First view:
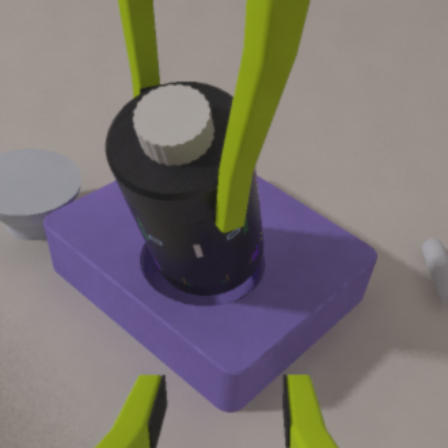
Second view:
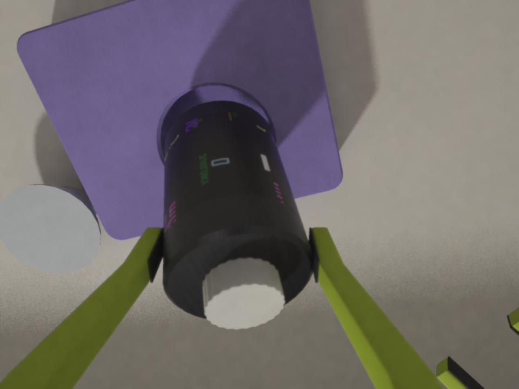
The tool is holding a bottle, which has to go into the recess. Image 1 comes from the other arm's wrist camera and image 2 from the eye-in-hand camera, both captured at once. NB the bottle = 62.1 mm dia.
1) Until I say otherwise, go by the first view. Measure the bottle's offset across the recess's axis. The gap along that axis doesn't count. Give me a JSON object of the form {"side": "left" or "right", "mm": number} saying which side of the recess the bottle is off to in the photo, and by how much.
{"side": "right", "mm": 3}
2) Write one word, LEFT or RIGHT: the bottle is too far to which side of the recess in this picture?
RIGHT
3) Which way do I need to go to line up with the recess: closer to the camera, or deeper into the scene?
Deeper into the scene.
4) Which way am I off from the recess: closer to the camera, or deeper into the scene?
Closer to the camera.
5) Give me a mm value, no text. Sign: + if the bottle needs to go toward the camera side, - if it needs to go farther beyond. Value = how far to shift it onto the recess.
-2
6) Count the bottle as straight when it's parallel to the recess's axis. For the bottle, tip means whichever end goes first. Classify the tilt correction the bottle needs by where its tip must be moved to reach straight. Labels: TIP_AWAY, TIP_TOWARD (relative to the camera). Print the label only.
TIP_TOWARD
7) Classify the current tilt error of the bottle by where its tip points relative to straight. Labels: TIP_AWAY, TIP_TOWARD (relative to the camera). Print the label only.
TIP_AWAY
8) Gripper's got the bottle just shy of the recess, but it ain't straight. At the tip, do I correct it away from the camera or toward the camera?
Toward
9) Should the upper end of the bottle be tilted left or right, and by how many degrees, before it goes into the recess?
Right, 10 degrees
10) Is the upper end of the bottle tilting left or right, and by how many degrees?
Left, 10 degrees
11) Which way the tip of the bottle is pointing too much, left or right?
It points too much to the right.
